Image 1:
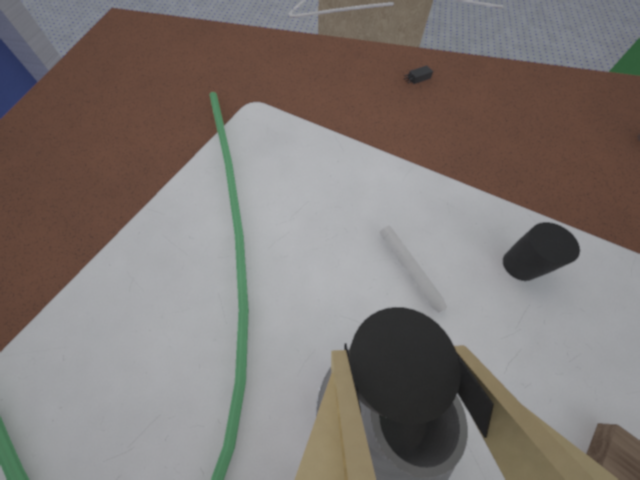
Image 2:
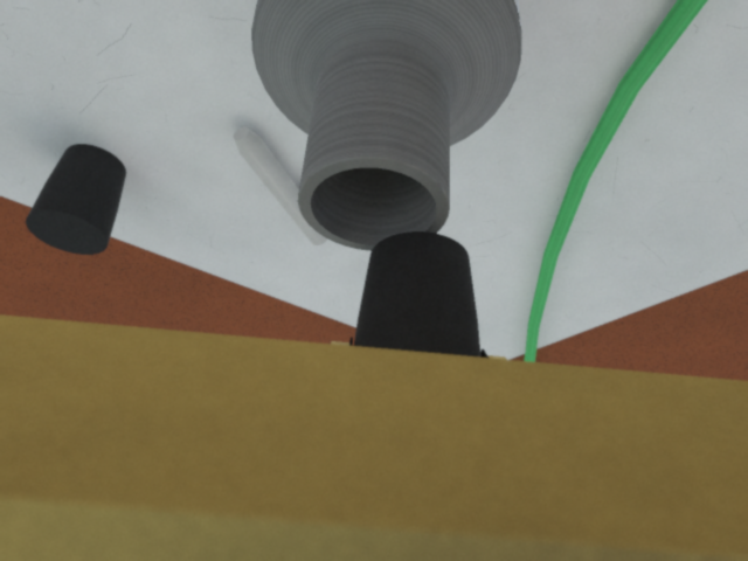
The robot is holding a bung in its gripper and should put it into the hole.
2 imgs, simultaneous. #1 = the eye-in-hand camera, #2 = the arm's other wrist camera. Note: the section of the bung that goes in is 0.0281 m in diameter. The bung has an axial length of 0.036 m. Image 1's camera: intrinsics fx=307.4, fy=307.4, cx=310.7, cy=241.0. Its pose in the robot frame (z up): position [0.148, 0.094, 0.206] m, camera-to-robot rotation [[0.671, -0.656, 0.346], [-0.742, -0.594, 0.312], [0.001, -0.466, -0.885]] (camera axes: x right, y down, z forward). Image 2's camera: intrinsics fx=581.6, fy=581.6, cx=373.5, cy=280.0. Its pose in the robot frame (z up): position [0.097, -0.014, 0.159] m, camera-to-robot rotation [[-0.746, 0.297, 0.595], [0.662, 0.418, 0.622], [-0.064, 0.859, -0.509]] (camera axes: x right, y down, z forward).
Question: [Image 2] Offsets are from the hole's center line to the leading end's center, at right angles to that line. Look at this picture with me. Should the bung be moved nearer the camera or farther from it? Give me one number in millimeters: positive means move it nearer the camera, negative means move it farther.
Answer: +16.6 mm
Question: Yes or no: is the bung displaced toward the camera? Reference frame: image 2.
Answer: No
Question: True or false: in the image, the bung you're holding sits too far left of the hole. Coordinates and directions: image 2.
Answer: False
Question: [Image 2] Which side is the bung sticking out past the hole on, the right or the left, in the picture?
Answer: right
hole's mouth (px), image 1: [419, 418]
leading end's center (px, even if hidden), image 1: [378, 372]
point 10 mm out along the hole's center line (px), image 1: [428, 420]
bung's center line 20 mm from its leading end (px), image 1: [391, 366]
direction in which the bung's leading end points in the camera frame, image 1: [0.00, 0.47, 0.88]
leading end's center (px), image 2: [419, 260]
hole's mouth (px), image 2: [373, 210]
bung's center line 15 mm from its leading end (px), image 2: [417, 313]
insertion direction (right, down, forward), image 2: [0.06, -0.86, 0.51]
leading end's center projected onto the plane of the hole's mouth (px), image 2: [419, 252]
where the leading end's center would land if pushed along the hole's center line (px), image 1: [377, 372]
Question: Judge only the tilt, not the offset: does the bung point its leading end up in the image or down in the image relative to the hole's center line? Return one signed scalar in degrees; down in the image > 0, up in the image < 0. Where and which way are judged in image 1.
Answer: 0
